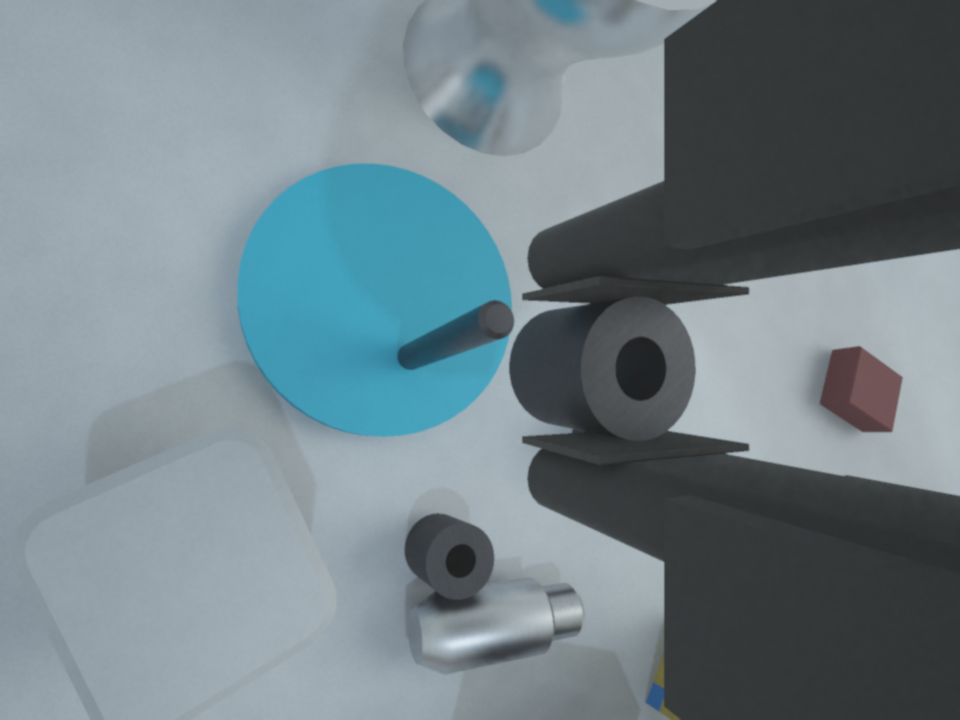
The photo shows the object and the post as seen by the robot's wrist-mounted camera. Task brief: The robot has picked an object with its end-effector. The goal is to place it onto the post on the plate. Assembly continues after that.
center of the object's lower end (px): [559, 367]
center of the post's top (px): [498, 318]
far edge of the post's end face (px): [511, 315]
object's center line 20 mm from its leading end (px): [638, 368]
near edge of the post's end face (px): [486, 322]
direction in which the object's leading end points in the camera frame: [-0.41, 0.00, 0.91]
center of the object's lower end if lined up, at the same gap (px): [537, 301]
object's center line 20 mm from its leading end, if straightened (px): [635, 351]
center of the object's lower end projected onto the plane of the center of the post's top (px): [518, 375]
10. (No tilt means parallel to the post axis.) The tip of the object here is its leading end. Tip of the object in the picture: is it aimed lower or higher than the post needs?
higher
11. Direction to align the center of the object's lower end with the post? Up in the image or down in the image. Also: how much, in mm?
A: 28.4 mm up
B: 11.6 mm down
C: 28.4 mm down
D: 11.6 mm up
D
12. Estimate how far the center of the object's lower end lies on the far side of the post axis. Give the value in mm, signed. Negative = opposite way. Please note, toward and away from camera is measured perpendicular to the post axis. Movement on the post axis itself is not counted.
0.3
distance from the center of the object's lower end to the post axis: 11.6 mm
